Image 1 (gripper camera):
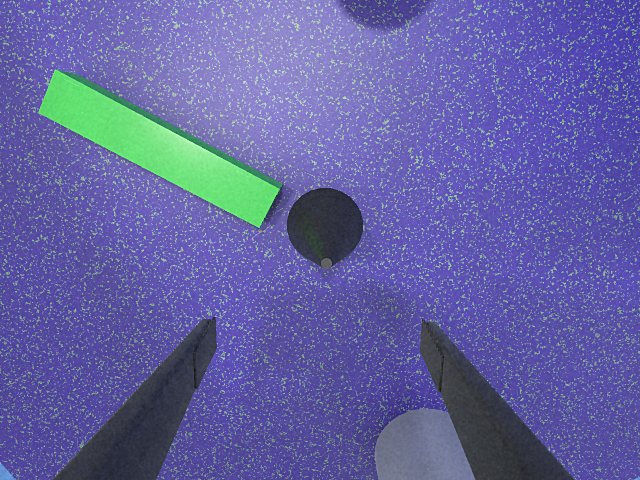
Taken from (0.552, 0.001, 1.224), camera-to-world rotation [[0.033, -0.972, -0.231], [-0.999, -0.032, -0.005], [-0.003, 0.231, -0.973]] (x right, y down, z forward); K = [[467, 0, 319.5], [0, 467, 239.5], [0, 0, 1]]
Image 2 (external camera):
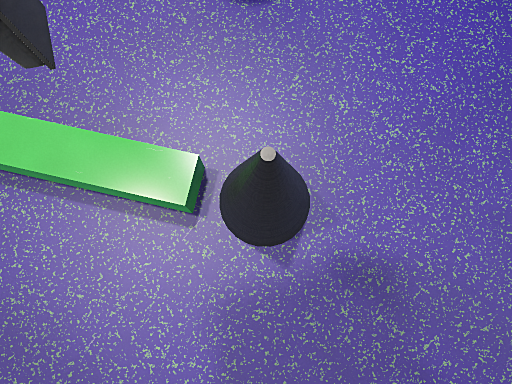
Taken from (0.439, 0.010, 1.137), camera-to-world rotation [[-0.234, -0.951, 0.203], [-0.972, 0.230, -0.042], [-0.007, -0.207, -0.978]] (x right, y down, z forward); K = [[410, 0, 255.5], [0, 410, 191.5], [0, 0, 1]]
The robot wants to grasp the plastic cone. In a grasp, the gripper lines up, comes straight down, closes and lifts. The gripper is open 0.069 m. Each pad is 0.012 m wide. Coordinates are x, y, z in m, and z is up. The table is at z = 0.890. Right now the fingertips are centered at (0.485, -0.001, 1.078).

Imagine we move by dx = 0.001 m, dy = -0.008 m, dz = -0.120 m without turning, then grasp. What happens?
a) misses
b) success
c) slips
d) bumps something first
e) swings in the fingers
b

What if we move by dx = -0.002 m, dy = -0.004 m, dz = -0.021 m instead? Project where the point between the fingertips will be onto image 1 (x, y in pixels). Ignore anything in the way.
(329, 316)

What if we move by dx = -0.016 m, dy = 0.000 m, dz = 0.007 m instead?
(316, 387)
